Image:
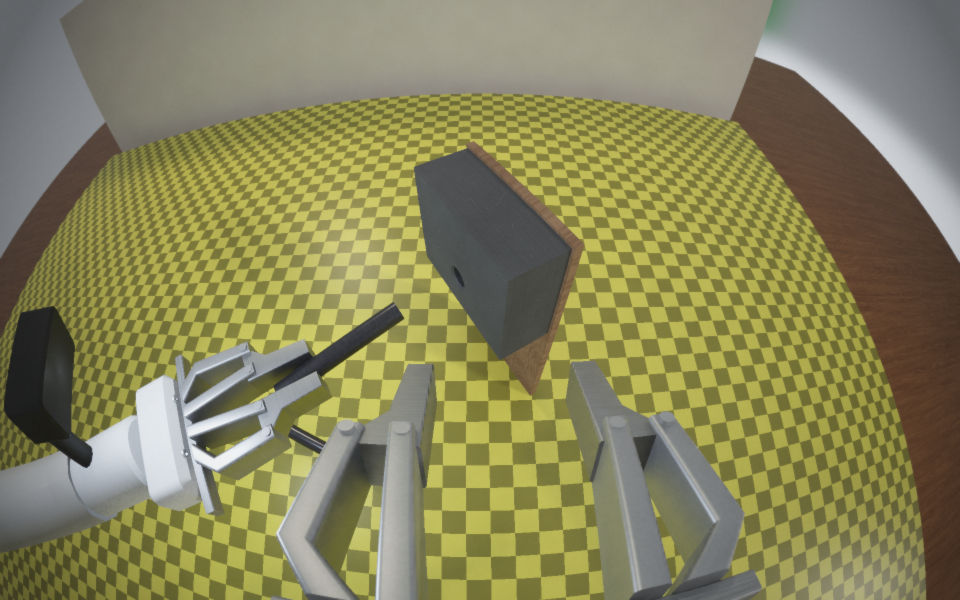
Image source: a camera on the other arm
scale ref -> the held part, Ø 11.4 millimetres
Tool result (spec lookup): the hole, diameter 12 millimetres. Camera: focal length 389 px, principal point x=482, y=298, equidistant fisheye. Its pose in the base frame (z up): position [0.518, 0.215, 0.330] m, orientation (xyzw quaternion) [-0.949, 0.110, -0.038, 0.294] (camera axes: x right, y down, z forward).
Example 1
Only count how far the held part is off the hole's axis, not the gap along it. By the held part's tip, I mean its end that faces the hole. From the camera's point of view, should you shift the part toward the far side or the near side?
The near side

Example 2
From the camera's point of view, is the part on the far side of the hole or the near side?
The far side

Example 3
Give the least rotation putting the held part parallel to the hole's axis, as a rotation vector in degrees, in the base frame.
[-2, 5, -6]

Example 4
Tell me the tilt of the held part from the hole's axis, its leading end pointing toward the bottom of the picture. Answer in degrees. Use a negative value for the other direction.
-8.1

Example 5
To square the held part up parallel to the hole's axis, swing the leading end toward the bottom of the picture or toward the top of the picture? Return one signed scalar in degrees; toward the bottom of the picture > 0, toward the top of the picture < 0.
8.1

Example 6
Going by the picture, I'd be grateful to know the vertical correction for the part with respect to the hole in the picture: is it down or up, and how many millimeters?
Up, 2.0 mm

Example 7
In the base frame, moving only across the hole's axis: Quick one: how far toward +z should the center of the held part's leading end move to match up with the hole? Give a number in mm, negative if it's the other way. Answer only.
14.4

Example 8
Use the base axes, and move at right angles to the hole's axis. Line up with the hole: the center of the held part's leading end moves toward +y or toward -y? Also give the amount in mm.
-y, 7.0 mm
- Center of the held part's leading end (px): x=398, y=310
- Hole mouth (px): x=457, y=277
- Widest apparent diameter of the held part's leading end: 21 px
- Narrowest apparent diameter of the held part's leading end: 2 px
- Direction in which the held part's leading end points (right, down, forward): [0.78, -0.55, 0.28]
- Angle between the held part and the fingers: 8.6 degrees
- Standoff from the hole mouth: 33.7 mm
